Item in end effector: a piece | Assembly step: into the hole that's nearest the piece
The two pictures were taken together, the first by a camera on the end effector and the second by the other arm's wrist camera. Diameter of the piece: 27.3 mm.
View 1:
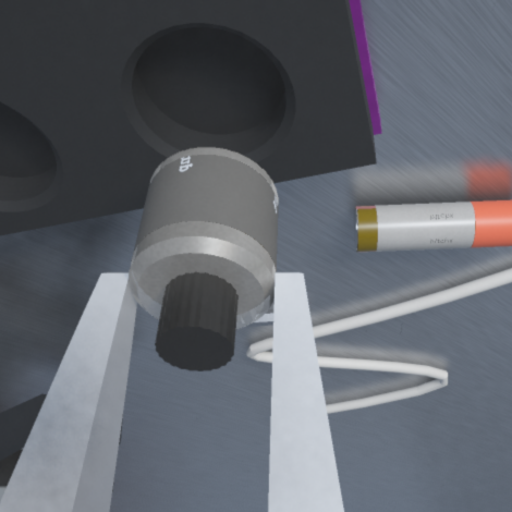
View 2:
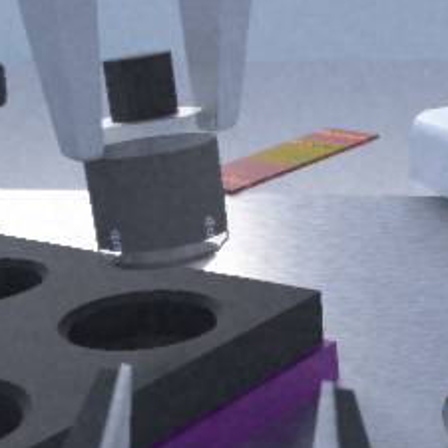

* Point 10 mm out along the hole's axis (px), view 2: [136, 275]
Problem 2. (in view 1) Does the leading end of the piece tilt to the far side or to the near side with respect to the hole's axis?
Far side
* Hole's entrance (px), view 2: [141, 318]
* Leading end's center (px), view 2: [165, 254]
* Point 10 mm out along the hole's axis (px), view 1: [205, 136]
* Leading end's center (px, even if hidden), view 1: [214, 194]
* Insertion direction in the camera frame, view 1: [0.00, -0.83, 0.56]
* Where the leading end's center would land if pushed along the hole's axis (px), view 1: [220, 143]
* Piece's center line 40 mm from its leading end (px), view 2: [136, 59]
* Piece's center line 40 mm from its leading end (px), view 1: [195, 346]
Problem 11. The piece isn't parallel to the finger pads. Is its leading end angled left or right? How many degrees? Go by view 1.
Right, 0.2°
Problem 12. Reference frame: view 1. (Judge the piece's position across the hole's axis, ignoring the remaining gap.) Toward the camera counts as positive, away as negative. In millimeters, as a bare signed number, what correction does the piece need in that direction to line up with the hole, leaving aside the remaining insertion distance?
10
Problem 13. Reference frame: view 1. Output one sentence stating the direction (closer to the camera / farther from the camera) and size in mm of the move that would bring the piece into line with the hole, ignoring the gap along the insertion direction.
Move it 10 mm closer to the camera.
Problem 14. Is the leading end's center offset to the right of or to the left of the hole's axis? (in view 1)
Right
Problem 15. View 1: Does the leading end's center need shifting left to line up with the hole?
Yes
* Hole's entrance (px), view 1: [209, 105]
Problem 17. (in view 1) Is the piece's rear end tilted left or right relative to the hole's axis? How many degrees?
Left, 1.1°
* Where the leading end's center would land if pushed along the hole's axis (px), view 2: [172, 328]
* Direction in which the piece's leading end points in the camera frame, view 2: [0.14, 0.94, 0.30]
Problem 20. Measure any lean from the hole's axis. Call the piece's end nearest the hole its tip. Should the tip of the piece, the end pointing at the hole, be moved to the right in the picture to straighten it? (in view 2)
No
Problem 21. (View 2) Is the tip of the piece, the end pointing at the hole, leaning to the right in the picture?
Yes
